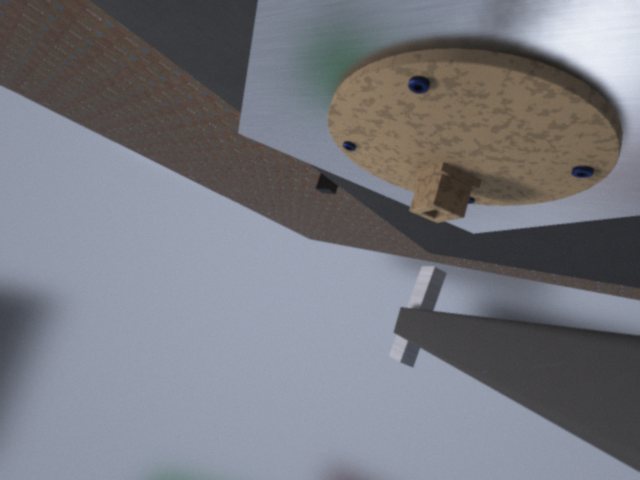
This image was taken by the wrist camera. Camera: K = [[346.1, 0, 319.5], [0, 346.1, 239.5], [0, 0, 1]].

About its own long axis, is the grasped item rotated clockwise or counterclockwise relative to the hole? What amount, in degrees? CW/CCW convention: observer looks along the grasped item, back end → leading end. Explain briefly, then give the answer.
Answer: Across its leading end, its midline runs from (428, 266) to (440, 272)
Matched to the hole, that would run from (428, 266) to (440, 272)
So it's rolled about 0°
Answer: 0°
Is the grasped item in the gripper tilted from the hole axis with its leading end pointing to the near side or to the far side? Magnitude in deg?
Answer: 3° to the far side
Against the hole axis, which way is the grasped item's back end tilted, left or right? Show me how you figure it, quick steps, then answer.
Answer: Leading end at (434, 269)
30 mm back along its center line: (410, 336)
If it were straight, that would be at (415, 338)
The difference has a component of 5.9 px left
At about 2.54 px/mm, that's 5.9 / 2.54 = 2.3 mm
Its back end leans asin(2.3 / 30) = 4° that way, so its leading end points right
Answer: left
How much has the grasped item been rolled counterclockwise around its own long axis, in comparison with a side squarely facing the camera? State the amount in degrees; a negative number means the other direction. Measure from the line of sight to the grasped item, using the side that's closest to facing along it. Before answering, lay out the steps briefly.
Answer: Across its leading end, its midline runs from (428, 266) to (440, 272)
Square to the camera, that would run from (426, 266) to (441, 272)
So it's rolled about 33° clockwise
Answer: -33
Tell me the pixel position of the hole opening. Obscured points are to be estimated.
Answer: (435, 214)
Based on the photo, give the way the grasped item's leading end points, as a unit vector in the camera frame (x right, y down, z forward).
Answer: [0.39, -0.91, 0.17]
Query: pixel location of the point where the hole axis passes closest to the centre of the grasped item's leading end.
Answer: (420, 266)
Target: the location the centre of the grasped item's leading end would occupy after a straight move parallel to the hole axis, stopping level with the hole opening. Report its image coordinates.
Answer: (448, 216)
